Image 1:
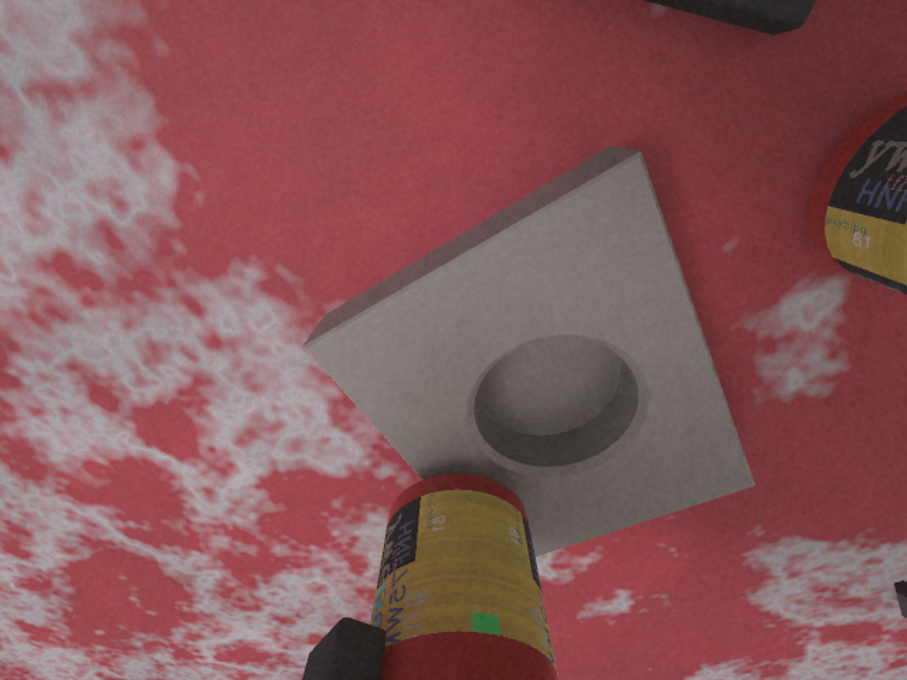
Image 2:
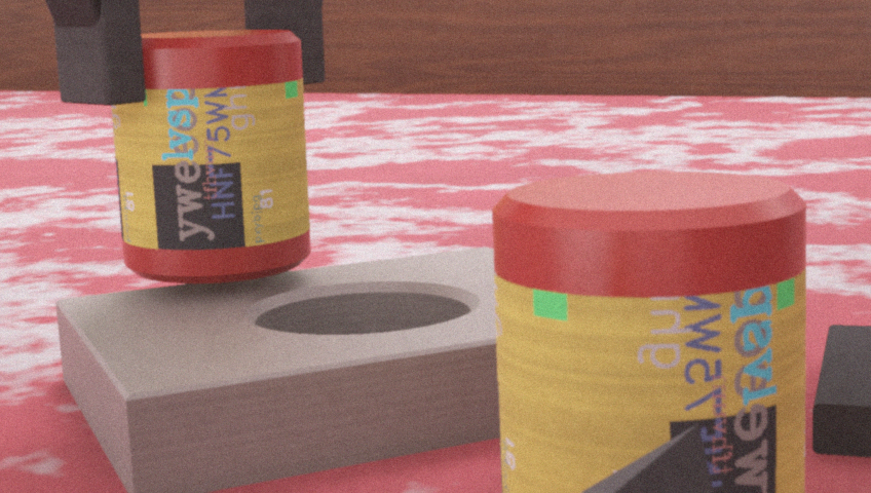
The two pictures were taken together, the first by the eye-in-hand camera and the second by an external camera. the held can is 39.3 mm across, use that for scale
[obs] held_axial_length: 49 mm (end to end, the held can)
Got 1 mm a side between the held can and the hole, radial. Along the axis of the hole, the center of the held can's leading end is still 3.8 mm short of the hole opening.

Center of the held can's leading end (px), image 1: [457, 517]
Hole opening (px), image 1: [556, 413]
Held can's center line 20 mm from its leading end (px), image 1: [458, 588]
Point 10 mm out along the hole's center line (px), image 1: [565, 441]
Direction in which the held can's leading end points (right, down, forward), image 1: [0.00, -0.47, 0.88]
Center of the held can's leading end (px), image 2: [219, 264]
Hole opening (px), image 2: [362, 305]
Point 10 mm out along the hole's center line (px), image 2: [359, 254]
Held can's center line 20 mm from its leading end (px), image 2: [213, 171]
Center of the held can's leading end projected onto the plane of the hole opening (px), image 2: [220, 281]
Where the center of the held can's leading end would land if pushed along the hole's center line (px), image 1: [457, 506]
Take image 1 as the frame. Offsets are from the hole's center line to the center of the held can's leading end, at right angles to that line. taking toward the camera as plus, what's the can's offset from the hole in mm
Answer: -31.7 mm
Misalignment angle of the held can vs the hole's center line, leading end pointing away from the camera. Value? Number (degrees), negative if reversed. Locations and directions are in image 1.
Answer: +1
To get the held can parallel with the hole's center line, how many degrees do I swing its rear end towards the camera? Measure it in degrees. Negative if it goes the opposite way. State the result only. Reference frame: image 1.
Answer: -1
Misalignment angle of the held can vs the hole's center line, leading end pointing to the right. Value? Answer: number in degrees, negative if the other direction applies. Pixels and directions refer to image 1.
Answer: -1
